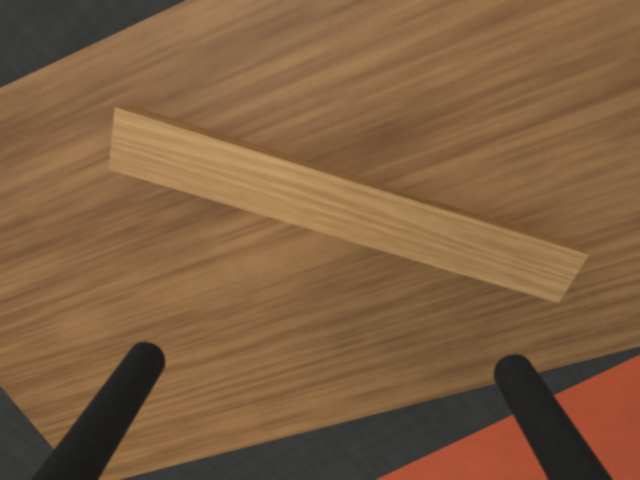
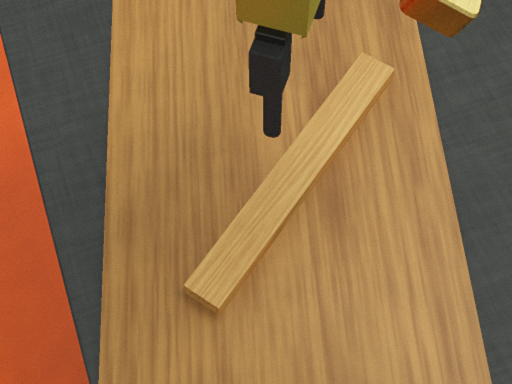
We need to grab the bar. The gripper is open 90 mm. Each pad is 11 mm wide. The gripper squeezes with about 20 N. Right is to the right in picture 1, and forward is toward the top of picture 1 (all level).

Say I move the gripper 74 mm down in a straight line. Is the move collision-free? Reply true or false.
true
